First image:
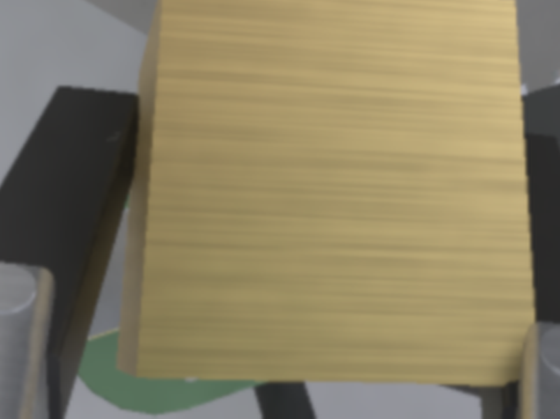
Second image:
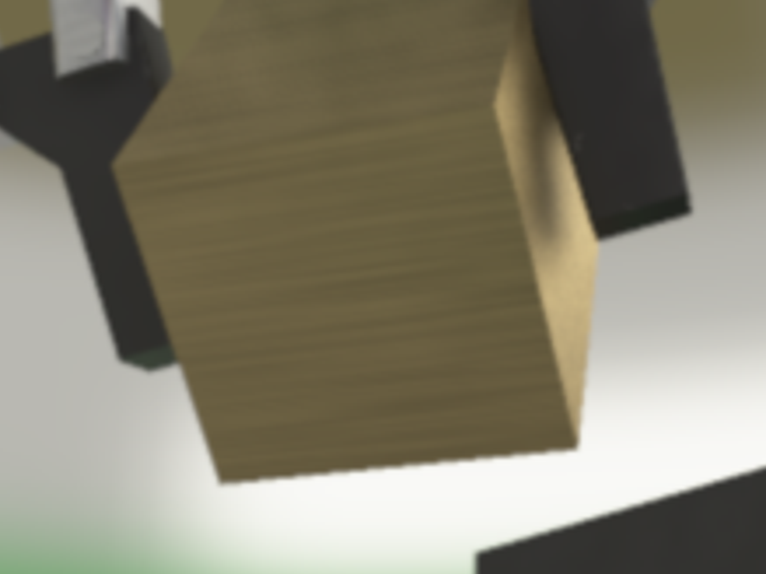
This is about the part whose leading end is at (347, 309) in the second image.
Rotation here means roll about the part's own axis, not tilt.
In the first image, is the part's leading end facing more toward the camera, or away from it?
away
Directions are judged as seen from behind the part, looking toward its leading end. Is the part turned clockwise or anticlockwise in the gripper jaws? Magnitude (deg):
anticlockwise, 5 deg
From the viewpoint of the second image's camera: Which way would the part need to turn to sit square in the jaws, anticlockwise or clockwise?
anticlockwise
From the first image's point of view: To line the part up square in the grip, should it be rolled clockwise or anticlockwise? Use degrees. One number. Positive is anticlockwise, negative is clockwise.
-5
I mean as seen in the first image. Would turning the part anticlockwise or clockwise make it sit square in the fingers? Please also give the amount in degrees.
clockwise, 5 deg
